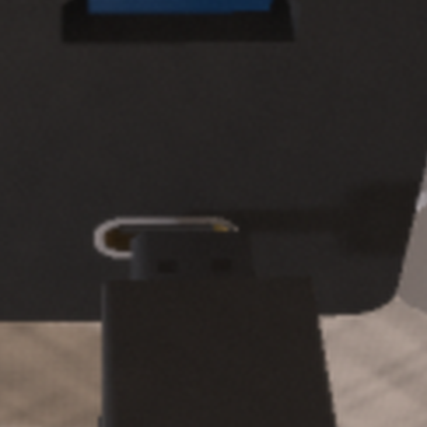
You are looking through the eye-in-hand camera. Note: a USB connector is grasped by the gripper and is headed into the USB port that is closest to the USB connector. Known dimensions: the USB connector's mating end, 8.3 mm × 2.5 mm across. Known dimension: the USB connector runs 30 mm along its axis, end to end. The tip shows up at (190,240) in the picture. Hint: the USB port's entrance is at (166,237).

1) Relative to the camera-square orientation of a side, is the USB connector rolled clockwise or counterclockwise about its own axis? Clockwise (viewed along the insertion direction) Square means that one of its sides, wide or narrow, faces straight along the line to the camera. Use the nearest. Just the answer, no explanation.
clockwise

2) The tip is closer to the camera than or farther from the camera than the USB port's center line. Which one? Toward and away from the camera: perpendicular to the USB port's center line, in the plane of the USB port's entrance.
closer

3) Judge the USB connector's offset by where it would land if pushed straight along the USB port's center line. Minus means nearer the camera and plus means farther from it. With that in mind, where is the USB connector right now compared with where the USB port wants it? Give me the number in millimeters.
-1.6 mm

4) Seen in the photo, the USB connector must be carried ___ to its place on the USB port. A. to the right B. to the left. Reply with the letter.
B
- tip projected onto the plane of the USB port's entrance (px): (189,221)
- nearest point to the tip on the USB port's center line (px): (167,255)
